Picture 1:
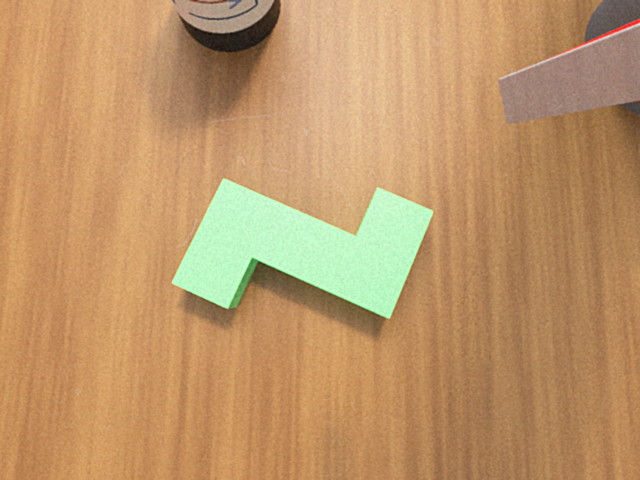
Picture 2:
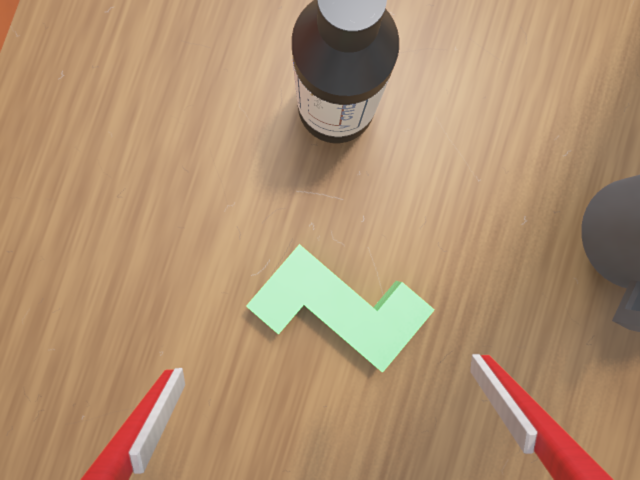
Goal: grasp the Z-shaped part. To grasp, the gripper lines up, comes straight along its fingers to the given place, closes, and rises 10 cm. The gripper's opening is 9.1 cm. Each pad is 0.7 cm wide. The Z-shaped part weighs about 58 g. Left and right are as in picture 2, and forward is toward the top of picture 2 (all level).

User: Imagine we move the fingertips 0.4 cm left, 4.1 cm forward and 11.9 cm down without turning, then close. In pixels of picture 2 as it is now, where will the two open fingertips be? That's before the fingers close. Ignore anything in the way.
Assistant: (243, 251) and (385, 246)

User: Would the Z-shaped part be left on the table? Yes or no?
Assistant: Yes
